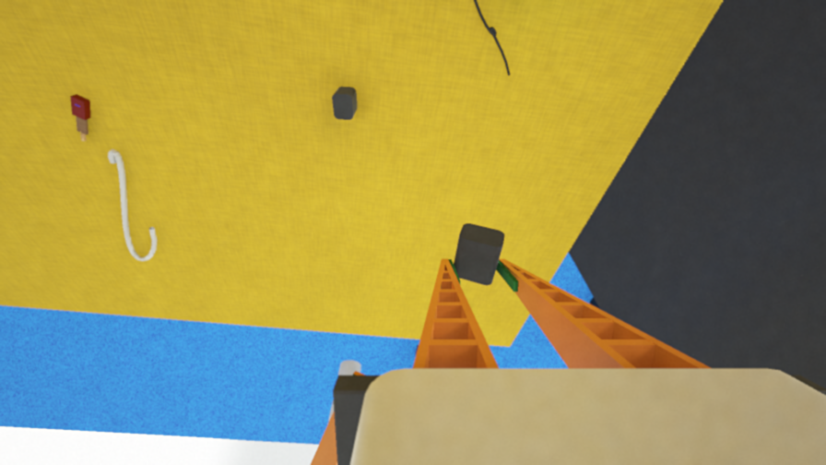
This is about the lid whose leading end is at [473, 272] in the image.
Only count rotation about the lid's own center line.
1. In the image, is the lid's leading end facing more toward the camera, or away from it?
away
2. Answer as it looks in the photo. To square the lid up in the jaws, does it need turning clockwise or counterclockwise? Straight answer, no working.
counterclockwise
